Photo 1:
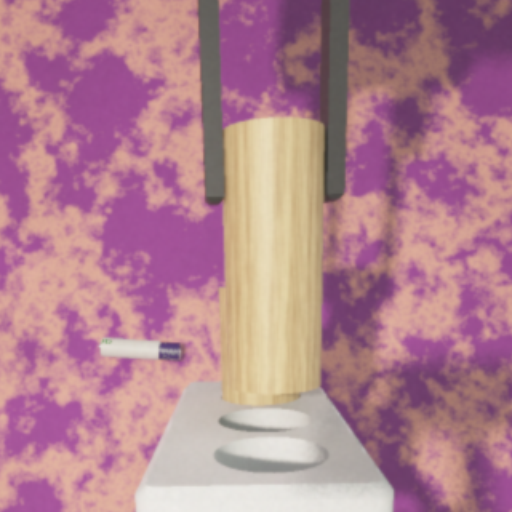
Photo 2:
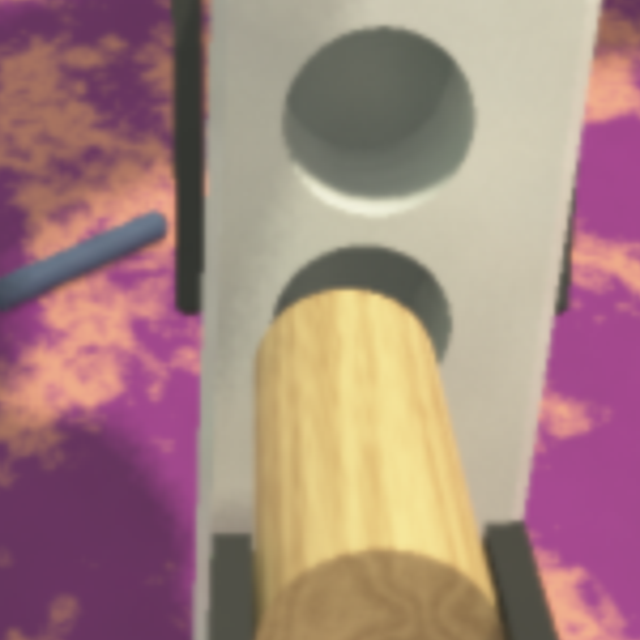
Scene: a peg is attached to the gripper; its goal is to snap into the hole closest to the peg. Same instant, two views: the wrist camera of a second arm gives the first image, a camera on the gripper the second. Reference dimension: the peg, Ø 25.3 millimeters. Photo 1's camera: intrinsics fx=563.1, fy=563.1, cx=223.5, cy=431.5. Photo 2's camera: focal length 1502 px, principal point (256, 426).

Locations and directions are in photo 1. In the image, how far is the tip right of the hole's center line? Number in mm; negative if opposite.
+2.7
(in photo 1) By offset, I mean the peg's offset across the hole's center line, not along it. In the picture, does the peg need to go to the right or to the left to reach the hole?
It needs to go to the left.
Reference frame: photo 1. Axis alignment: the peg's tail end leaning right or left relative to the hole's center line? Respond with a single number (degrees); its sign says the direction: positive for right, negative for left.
0.0
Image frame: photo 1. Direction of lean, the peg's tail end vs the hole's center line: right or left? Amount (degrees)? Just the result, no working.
0.0°
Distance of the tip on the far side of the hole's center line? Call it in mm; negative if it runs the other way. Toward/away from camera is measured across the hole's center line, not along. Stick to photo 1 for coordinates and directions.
+2.8
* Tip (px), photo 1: (274, 384)
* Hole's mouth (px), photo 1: (264, 419)
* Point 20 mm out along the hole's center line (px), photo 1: (264, 346)
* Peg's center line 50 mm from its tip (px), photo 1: (272, 188)
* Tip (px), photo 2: (344, 374)
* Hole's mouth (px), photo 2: (361, 329)
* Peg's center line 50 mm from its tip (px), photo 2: (369, 579)
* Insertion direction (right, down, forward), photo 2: [0.00, -0.48, 0.88]
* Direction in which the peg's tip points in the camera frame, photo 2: [0.00, -0.48, 0.88]
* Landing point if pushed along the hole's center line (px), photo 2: (340, 345)
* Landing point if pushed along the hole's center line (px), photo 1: (274, 416)
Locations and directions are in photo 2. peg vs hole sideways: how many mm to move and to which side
3.3 mm, right
